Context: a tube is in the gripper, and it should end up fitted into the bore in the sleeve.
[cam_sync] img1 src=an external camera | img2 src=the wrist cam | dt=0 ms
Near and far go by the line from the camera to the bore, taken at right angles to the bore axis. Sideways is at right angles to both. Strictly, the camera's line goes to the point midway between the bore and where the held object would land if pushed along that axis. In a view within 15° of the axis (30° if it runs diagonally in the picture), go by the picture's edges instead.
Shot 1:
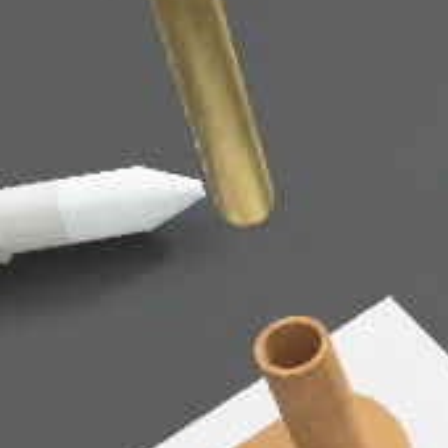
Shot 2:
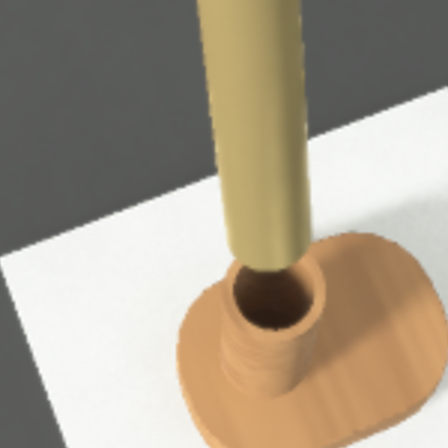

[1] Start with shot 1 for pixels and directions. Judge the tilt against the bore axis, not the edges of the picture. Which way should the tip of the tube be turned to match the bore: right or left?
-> Right
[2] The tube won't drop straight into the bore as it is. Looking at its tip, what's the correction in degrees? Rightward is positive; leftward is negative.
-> +3°
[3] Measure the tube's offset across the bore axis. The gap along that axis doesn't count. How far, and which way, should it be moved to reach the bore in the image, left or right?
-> 2.2 mm left
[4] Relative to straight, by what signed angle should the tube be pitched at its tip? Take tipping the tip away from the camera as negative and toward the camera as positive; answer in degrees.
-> +17°
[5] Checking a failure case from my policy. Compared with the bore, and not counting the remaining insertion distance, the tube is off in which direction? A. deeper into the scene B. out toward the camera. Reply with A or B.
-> A
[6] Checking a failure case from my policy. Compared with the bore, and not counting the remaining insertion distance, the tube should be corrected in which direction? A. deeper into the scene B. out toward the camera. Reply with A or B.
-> B
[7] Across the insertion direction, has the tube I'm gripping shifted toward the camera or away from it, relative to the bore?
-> It has shifted away from the camera.
